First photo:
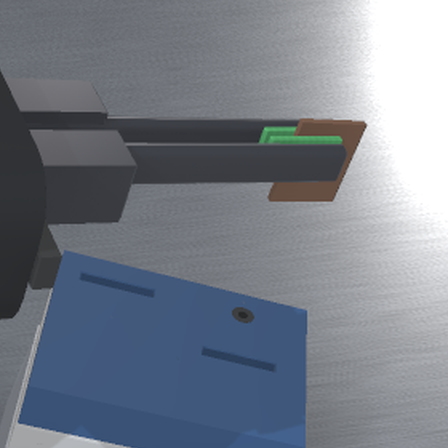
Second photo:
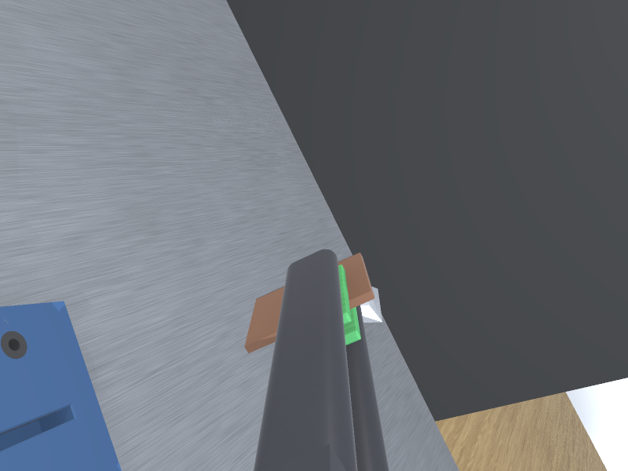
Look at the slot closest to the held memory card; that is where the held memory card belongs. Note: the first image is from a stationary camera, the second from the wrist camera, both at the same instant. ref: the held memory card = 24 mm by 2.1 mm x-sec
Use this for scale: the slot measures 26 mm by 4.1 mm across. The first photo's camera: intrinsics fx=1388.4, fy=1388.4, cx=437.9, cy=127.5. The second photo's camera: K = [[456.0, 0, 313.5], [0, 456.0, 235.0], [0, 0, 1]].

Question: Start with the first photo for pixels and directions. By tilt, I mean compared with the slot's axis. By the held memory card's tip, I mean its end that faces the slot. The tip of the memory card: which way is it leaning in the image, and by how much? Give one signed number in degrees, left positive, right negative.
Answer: 1.6°

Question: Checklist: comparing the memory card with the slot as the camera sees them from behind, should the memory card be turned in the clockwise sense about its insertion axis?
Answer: Yes

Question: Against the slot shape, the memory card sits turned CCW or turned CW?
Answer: CCW

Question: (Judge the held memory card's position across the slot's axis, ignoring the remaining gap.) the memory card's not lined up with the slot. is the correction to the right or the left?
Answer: to the right

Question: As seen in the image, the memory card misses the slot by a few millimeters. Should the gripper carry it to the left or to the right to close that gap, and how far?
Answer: To the right, 0.7 mm

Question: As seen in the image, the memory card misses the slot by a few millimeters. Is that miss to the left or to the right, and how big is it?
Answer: To the left, 0.7 mm

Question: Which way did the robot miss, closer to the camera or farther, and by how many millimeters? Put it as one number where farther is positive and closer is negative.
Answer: +1.6 mm

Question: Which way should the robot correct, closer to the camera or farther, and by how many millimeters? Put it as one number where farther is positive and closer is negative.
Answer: -1.6 mm

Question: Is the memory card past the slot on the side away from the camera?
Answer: Yes
